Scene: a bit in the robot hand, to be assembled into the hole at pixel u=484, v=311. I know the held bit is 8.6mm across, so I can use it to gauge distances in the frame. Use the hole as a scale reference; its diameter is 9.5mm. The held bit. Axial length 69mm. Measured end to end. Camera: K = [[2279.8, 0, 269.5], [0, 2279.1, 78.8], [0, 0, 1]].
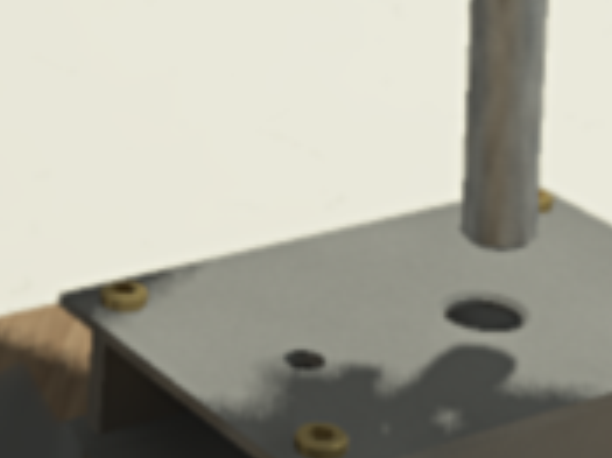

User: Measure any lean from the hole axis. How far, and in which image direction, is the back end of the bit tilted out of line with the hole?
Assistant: 4° to the left

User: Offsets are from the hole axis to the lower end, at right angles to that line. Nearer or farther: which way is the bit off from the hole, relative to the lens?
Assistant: Nearer

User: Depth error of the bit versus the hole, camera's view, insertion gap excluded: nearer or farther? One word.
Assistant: nearer

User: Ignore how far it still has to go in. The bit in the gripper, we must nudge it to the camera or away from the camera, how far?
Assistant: Away from the camera, 9.9 mm.
